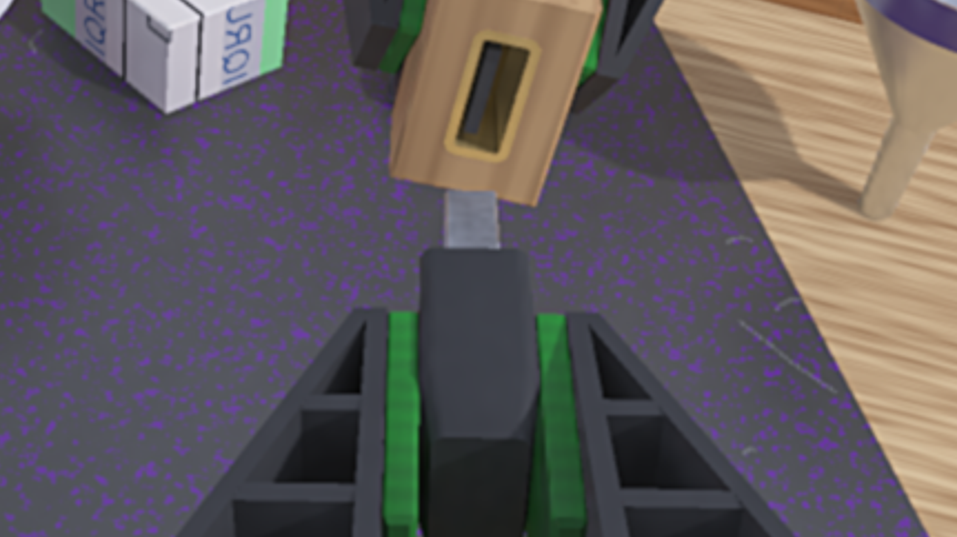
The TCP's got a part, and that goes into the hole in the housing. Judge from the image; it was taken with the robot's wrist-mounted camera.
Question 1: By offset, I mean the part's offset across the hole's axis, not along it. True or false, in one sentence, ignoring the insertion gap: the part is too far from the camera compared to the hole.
True, it is too far from the camera.
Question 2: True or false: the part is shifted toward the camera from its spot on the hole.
False
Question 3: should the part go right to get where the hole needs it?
yes
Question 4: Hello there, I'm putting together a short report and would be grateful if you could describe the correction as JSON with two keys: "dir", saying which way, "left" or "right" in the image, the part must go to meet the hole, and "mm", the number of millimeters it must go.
{"dir": "right", "mm": 3}
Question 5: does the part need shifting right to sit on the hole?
yes
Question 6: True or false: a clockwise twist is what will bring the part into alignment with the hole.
True
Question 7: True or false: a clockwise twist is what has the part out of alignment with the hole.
False
